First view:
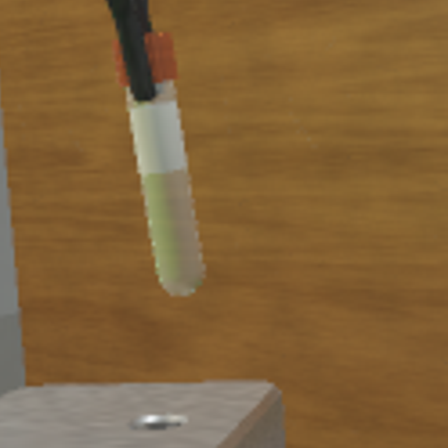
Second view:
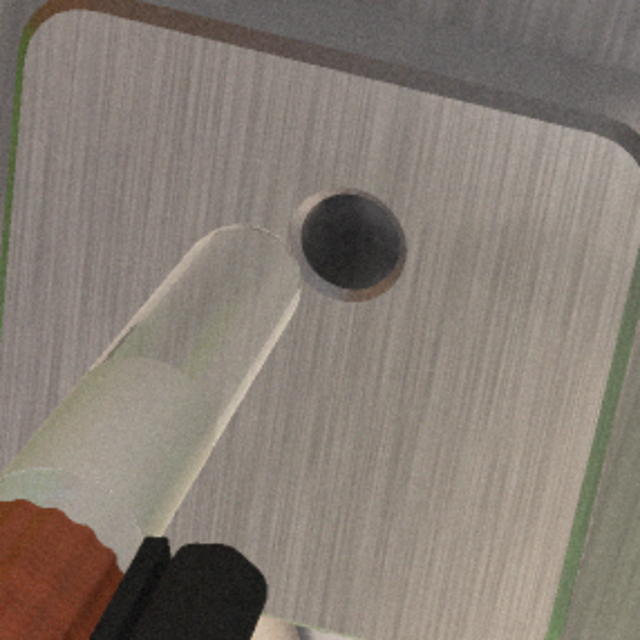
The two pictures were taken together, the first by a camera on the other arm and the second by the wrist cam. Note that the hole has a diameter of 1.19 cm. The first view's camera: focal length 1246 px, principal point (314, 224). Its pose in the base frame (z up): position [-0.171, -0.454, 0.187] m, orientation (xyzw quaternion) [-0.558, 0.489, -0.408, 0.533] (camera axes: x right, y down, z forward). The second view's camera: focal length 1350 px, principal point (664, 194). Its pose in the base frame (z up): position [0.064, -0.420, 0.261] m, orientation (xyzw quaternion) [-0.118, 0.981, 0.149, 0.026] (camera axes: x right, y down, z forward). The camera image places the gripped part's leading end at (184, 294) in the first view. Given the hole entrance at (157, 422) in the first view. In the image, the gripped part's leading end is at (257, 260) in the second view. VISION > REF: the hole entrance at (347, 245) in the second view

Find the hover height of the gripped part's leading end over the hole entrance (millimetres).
30.0 mm
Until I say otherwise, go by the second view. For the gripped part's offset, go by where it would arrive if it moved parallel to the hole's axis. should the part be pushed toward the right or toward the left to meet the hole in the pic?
toward the left
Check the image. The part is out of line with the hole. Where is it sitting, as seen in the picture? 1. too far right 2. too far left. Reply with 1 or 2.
1
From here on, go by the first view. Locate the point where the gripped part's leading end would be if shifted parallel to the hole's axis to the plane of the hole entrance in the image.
(194, 421)
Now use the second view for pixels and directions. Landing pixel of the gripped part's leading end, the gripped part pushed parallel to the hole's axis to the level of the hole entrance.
(355, 173)
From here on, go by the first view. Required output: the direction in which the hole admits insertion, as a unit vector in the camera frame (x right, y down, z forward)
[0.07, 0.99, 0.10]
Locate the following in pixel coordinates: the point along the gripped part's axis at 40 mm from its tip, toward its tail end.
(155, 122)
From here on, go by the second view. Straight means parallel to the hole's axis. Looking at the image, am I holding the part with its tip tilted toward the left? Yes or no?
Yes
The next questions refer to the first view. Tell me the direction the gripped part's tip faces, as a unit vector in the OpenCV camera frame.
[0.14, 0.97, 0.18]
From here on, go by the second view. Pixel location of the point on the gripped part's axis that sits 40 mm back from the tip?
(82, 506)
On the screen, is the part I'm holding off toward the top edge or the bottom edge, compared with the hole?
top
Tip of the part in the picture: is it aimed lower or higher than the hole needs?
higher
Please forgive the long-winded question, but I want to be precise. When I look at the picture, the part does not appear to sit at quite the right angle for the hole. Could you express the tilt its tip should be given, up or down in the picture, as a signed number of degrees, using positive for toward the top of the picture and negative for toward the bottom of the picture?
-5°
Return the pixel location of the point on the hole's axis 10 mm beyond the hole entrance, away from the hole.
(318, 274)
